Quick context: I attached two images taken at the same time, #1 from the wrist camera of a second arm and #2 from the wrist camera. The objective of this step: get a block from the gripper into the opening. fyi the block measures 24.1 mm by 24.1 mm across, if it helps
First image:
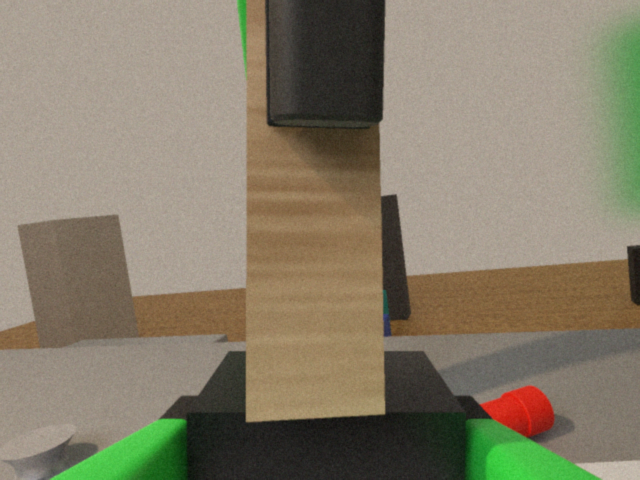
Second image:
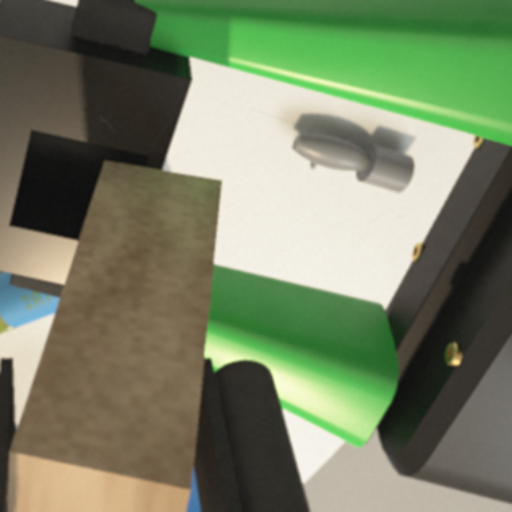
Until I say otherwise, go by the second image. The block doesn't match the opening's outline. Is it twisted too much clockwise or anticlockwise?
anticlockwise
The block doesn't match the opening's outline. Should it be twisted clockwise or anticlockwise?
clockwise
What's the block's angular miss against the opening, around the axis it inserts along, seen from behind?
8 degrees counterclockwise
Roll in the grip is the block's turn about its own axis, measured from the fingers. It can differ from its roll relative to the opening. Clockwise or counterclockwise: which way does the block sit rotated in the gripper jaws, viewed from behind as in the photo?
Clockwise
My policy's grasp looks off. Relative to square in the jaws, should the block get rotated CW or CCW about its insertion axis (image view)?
CCW
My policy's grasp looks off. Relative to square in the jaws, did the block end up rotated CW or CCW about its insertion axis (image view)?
CW
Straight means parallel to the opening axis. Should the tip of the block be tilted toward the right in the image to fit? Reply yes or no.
no
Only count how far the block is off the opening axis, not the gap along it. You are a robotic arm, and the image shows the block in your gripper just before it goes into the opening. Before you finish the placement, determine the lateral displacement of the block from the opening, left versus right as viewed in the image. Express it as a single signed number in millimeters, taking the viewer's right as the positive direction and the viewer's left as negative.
+16.8 mm
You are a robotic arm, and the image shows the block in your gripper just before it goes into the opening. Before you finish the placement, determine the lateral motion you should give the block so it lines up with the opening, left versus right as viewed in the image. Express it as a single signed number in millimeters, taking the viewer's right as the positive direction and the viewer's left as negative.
-16.8 mm
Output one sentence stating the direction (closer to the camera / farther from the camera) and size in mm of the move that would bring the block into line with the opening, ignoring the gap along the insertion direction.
Move it 4.2 mm closer to the camera.
